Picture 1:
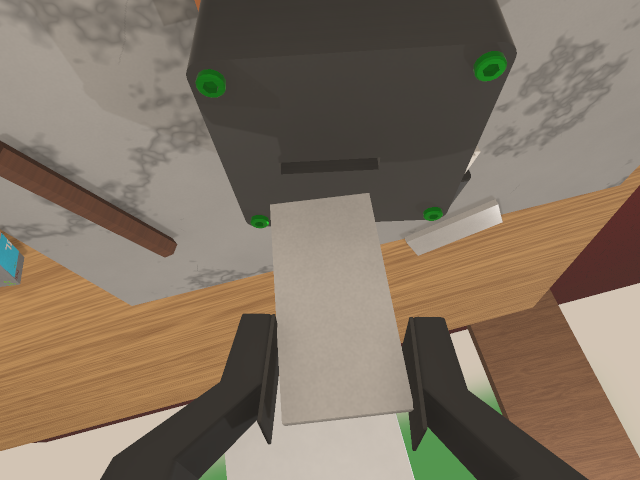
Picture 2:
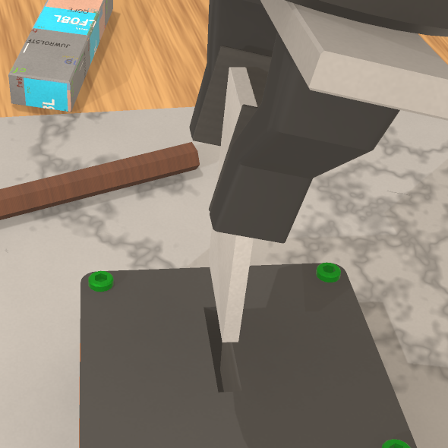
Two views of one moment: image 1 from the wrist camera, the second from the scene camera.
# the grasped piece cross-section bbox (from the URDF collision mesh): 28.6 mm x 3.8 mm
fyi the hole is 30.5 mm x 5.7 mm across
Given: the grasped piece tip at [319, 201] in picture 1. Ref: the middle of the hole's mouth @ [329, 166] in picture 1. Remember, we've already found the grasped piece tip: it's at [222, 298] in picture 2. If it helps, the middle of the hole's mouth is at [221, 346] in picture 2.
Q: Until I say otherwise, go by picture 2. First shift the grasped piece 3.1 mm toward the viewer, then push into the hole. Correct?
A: Not yet. Swing the grasped piece's rear end 2 degrees to the left and 5 degrees away from the viewer, pivoting on its tip. Then make that move, and push it straight in.
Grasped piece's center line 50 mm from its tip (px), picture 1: [343, 381]
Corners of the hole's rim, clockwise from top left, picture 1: [278, 162], [380, 157], [378, 169], [280, 174]
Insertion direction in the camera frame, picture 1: [-0.01, -0.88, 0.48]
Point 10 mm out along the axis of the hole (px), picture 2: [223, 316]
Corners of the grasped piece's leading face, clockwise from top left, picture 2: [208, 259], [222, 259], [238, 342], [222, 342]
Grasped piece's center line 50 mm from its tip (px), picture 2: [243, 131]
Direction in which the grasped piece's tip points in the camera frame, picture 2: [-0.08, 0.81, 0.58]
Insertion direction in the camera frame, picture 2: [-0.05, 0.86, 0.51]
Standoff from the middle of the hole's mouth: 12.8 mm
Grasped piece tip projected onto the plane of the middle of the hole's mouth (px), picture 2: [219, 337]
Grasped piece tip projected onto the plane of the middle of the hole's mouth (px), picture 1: [318, 166]
